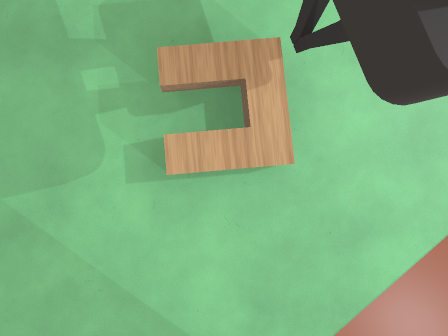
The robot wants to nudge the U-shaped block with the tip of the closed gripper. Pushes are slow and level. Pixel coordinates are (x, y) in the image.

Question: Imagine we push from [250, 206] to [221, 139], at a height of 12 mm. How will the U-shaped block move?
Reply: It slides, and turns clockwise by about 10° (seen from above).

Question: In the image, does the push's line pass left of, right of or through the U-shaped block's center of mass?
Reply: Left of it

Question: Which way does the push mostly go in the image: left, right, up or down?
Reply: up
